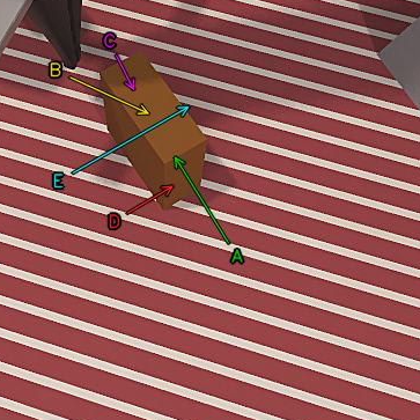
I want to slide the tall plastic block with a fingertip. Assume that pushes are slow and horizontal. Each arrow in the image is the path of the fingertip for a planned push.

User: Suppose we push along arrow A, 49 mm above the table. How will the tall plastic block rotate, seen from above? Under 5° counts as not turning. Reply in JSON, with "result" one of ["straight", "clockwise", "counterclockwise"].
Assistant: {"result": "straight"}

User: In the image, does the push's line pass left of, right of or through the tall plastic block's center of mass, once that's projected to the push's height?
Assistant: Through it

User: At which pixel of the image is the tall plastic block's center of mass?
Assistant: (152, 133)

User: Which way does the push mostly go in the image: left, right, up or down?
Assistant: up

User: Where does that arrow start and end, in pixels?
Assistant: From (228, 243) to (175, 157)
